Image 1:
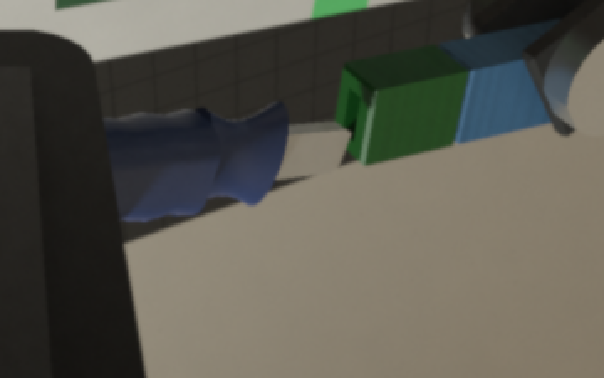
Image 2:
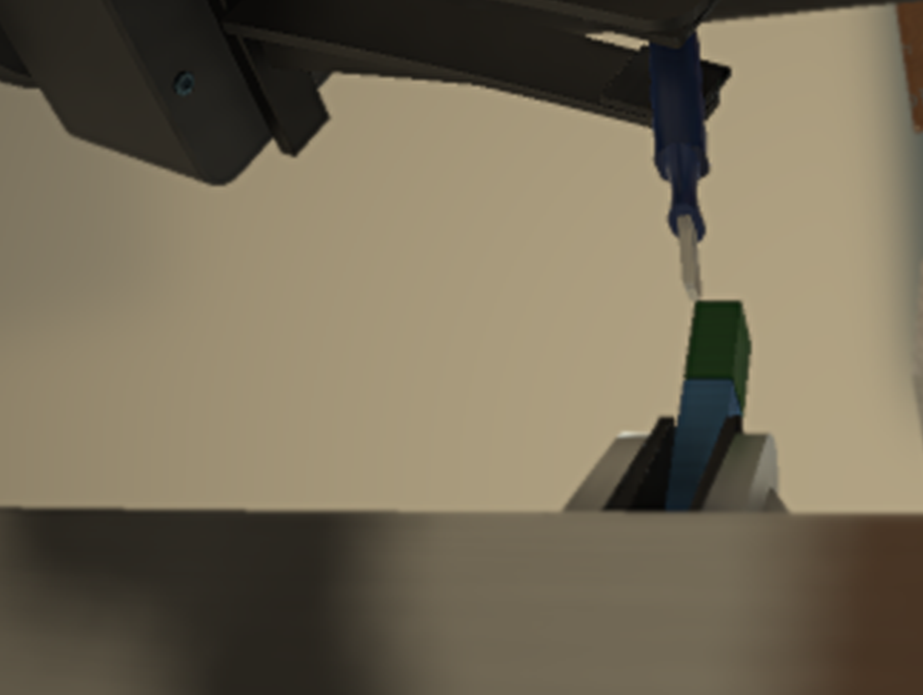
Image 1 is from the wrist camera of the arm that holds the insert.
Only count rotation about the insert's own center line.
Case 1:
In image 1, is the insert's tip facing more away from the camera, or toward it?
Away

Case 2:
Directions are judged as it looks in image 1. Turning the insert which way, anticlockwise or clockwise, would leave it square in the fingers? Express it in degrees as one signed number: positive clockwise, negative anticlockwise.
-5.2

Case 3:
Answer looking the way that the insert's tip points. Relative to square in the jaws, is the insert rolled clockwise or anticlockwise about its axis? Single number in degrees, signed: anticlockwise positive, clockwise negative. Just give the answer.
-5.2

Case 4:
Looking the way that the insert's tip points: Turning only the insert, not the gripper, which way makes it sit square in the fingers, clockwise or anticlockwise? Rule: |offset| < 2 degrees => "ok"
Anticlockwise
